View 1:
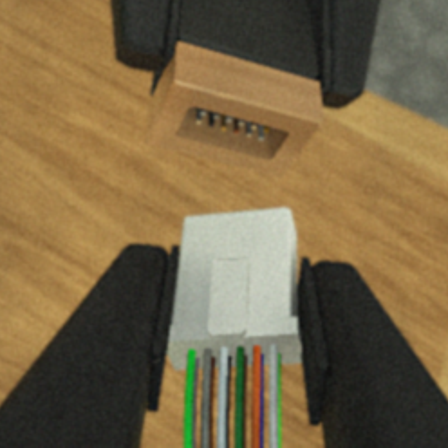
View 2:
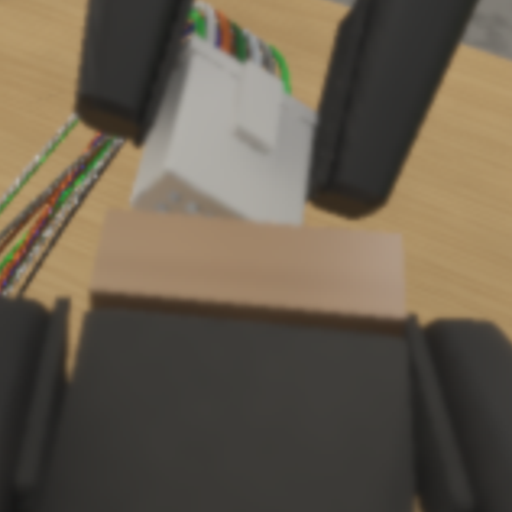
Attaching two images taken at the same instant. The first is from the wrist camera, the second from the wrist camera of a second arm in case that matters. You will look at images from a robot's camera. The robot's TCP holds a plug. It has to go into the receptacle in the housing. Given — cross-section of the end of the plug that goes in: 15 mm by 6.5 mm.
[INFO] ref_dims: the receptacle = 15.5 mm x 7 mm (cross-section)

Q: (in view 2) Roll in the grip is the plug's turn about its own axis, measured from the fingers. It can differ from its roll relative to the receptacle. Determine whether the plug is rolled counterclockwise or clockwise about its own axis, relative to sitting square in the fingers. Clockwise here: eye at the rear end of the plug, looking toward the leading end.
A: counterclockwise
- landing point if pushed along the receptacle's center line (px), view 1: [240, 164]
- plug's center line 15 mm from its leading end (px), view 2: [235, 116]
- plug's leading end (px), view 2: [213, 230]
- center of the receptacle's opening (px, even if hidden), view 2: [249, 280]
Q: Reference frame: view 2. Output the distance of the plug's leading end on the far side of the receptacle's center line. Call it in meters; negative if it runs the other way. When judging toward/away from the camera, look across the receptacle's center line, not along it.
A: 0.0062
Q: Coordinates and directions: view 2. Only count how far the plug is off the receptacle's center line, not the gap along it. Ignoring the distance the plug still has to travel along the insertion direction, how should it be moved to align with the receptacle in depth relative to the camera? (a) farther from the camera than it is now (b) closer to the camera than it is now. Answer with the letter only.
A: b
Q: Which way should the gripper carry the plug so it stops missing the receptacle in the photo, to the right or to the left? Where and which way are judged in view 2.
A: It should carry it to the right.
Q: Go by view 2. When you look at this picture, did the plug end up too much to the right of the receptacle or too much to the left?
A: left
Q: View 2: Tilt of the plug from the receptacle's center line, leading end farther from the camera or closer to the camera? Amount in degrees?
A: farther, 1°
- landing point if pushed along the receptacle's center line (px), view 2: [202, 326]
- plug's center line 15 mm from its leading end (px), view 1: [235, 327]
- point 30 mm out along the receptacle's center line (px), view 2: [268, 44]
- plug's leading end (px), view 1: [240, 224]
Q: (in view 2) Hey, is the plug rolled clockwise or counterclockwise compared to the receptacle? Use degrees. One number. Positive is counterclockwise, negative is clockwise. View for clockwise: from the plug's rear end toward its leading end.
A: 33
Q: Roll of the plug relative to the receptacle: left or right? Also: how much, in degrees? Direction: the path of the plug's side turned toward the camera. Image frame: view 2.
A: right, 33°
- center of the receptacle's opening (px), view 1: [232, 134]
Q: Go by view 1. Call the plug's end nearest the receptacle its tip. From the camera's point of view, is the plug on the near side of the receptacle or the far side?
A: The far side.
